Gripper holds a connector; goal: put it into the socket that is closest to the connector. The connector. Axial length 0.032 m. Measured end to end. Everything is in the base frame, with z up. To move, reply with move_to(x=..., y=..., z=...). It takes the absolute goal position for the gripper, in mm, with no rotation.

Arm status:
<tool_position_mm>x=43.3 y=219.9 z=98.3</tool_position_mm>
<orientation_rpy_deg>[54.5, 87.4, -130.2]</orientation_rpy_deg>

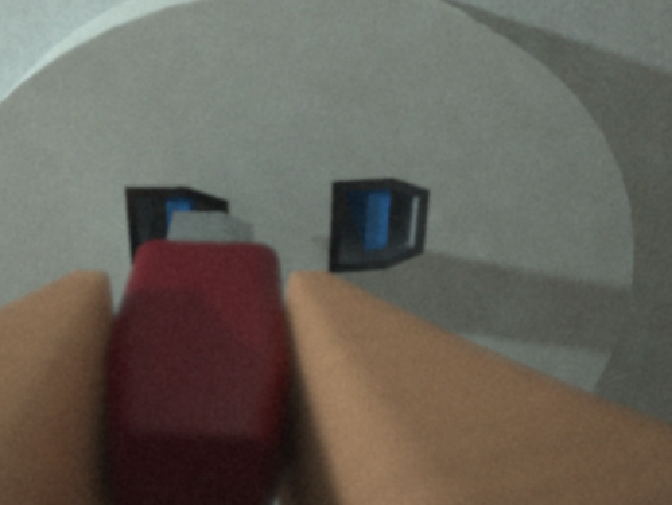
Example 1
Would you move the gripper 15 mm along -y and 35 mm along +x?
move_to(x=78.3, y=204.9, z=98.3)

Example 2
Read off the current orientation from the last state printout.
[54.5, 87.4, -130.2]
